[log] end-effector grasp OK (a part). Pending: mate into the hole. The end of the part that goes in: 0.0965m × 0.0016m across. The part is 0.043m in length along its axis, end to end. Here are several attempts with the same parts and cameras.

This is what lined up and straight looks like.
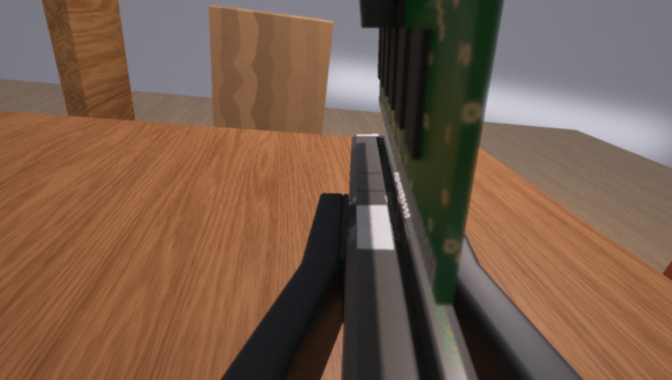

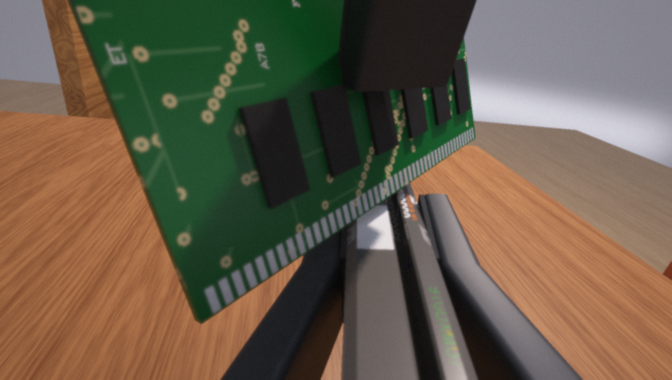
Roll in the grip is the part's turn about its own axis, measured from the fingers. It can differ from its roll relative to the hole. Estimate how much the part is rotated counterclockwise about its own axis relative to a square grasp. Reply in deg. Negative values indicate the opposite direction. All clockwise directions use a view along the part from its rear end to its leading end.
20.8
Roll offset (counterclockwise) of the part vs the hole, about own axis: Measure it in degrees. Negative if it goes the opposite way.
-36.7
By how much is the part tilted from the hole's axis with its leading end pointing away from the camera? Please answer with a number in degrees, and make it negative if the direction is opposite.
-7.3
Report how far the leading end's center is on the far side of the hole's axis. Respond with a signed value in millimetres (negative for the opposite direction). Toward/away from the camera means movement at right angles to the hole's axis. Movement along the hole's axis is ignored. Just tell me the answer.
-4.5
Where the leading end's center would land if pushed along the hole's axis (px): x=394, y=203
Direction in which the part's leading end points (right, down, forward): [0.22, 0.94, 0.27]

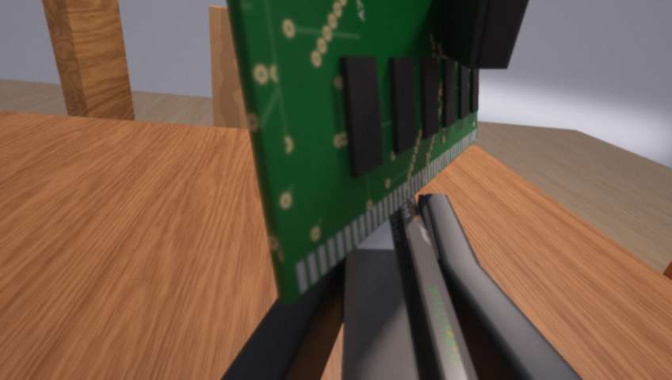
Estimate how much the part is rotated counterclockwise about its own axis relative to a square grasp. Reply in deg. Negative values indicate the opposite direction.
-29.2
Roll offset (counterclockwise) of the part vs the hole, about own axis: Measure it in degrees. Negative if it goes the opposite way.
-28.6
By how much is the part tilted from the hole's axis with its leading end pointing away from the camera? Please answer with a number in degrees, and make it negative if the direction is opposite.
-7.4
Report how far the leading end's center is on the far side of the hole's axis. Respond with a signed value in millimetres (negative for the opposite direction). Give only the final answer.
-3.9
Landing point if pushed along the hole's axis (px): x=425, y=205
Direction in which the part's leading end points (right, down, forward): [0.10, 0.95, 0.29]

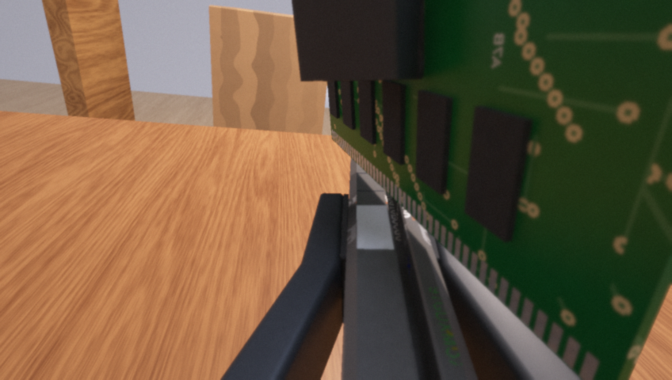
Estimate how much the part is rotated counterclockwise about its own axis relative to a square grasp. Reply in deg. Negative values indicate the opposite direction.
-26.1
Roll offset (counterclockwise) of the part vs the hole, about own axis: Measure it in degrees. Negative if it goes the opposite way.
19.7
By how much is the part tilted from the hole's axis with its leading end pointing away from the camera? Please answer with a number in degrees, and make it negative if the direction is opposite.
0.6
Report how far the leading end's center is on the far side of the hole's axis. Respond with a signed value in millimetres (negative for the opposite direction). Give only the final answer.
-6.5
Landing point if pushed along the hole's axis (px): x=394, y=208
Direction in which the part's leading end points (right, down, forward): [0.08, 0.90, 0.43]

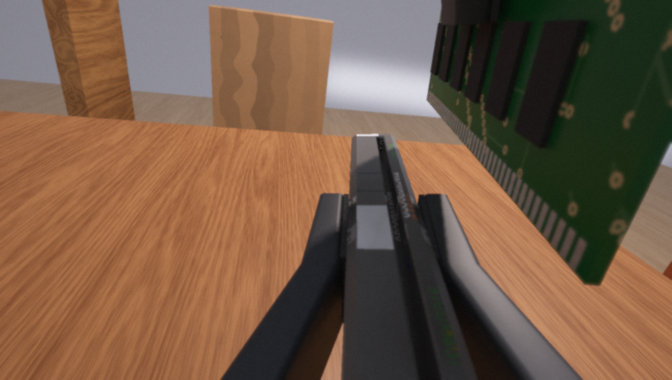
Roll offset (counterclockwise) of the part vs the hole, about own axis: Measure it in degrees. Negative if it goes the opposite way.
-0.8
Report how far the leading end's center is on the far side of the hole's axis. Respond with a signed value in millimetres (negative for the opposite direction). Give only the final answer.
6.3
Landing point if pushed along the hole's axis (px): x=457, y=190
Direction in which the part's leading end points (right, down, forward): [-0.05, 0.90, 0.44]

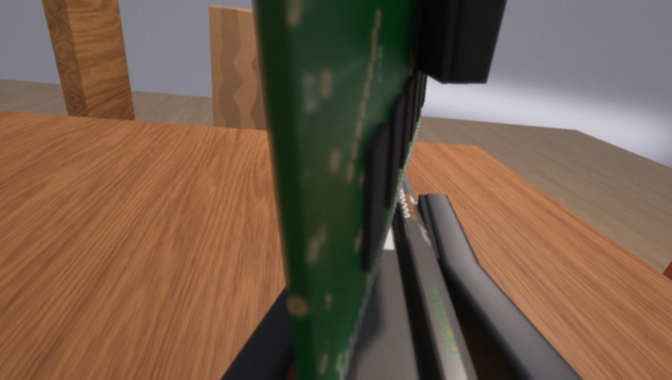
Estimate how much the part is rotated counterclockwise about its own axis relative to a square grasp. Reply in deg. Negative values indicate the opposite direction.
-14.2
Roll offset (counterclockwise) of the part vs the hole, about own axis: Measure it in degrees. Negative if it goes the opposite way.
-14.2
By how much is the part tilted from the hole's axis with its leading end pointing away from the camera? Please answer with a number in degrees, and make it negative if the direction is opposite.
3.2
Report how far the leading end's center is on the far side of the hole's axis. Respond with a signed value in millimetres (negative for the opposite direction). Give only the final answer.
-9.9
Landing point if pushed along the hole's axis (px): x=393, y=215
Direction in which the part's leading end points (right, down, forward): [0.02, 0.88, 0.48]
